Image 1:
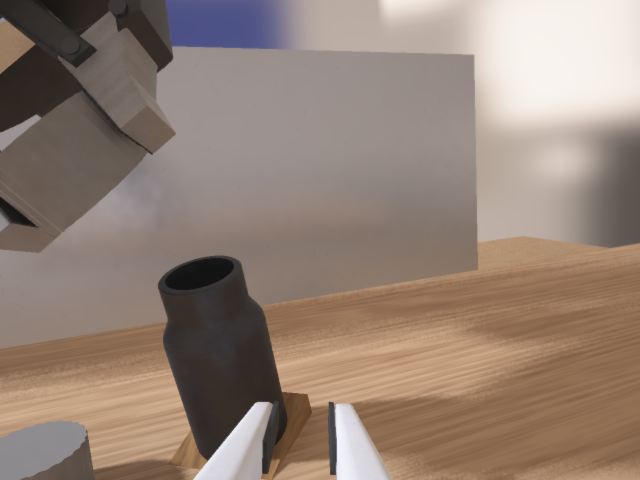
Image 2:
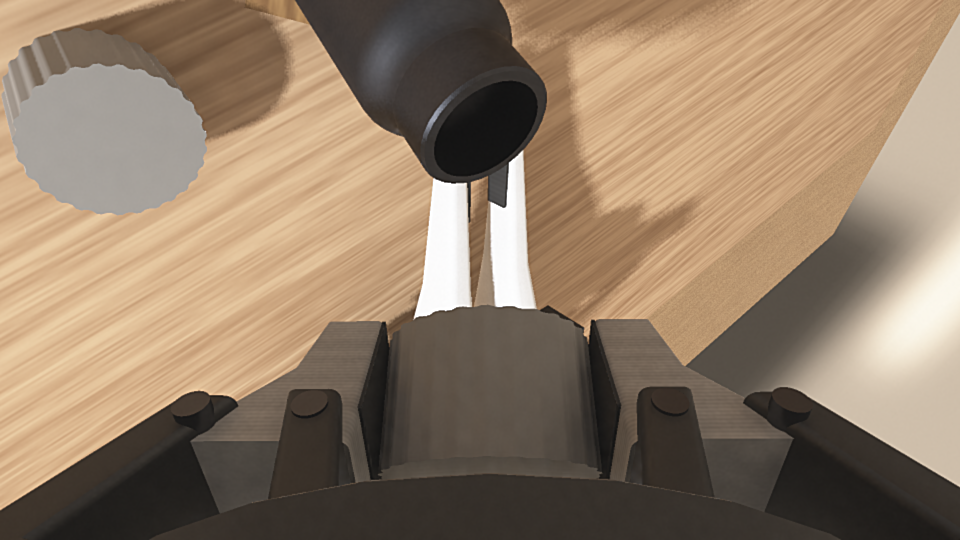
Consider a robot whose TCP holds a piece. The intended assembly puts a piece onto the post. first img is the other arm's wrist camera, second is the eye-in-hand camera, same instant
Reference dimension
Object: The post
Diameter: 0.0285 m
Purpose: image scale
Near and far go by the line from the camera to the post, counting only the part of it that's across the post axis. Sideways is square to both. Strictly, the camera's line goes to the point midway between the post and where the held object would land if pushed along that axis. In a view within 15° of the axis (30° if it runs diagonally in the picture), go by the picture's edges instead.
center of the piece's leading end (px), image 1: (100, 193)
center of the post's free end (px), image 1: (200, 272)
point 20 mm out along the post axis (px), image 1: (184, 218)
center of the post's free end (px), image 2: (487, 132)
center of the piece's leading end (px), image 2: (488, 348)
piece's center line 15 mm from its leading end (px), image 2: (489, 435)
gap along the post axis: 35.6 mm
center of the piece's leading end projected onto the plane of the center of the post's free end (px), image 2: (402, 204)
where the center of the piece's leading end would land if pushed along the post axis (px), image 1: (138, 303)
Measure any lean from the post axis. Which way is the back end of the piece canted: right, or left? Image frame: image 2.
It's canted left.
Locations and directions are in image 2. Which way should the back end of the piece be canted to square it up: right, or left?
It should be canted right.
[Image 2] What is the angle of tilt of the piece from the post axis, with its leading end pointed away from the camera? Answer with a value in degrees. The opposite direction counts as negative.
11
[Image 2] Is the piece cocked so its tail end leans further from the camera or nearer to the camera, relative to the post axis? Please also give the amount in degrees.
11° nearer
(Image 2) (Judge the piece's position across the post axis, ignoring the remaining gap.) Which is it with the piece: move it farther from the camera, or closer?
Move it closer to the camera, 3.6 mm.
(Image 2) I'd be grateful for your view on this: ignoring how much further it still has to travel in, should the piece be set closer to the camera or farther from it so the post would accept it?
closer
